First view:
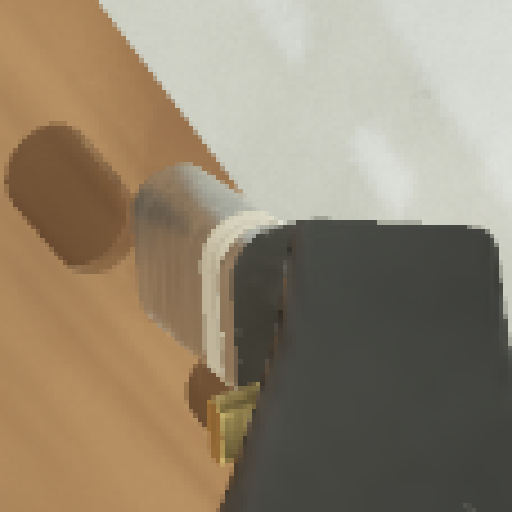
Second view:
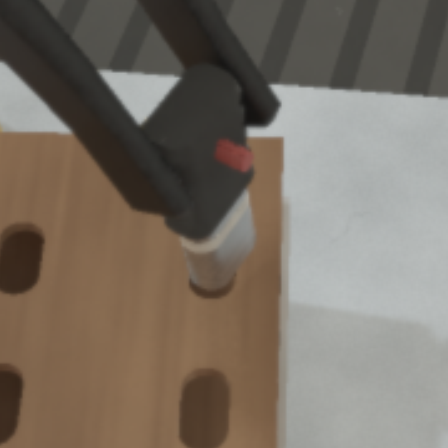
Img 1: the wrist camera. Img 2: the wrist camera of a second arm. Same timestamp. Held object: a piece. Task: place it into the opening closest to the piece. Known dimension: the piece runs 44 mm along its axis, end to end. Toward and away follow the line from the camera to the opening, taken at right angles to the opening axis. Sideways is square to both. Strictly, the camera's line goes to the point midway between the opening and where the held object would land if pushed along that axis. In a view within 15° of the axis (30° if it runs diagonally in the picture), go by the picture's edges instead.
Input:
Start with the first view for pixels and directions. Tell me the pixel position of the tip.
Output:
(173, 242)
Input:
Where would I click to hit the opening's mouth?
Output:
(75, 200)
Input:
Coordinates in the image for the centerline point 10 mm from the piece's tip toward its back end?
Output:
(229, 284)
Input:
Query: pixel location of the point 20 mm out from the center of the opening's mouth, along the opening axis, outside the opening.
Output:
(194, 263)
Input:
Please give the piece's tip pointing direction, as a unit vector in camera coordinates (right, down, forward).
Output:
[-0.60, -0.26, 0.76]
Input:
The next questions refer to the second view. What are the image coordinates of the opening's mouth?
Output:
(212, 262)
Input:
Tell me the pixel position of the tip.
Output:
(223, 256)
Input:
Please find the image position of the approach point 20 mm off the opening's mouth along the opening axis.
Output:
(209, 199)
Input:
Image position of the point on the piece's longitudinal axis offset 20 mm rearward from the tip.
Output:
(209, 193)
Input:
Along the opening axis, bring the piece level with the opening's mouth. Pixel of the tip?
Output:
(224, 283)
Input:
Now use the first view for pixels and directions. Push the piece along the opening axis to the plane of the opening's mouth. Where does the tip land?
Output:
(122, 215)
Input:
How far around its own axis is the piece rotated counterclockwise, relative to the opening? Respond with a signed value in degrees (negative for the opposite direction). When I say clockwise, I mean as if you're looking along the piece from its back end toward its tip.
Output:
-30.9
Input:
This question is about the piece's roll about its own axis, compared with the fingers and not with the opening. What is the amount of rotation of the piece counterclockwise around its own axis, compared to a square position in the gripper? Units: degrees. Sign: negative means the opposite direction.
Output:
5.2
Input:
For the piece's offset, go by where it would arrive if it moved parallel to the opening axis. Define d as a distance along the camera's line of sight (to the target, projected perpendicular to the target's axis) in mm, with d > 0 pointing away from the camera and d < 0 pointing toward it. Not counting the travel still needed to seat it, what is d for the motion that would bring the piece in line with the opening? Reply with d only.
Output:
-5.1
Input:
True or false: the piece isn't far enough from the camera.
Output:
False
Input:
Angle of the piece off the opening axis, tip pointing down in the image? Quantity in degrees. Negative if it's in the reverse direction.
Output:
-5.5
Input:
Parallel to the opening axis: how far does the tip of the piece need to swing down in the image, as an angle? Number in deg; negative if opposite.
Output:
5.5
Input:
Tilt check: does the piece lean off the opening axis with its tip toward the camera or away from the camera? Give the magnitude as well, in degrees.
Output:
0.6° away
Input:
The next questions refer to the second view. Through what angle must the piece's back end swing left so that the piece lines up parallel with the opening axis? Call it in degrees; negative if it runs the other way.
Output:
-5.5
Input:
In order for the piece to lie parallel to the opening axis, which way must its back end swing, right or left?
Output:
right
